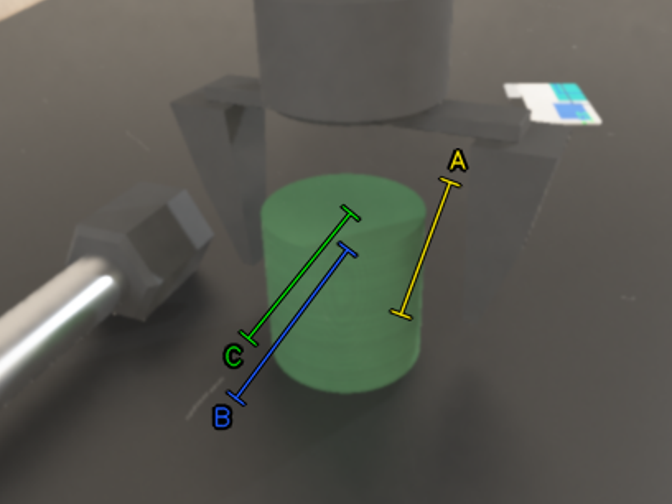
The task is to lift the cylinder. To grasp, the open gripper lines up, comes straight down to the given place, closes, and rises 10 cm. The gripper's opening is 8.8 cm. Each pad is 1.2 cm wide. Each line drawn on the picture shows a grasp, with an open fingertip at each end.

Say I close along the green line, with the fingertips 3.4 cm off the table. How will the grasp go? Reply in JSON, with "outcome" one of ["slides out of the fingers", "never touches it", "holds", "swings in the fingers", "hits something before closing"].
{"outcome": "holds"}
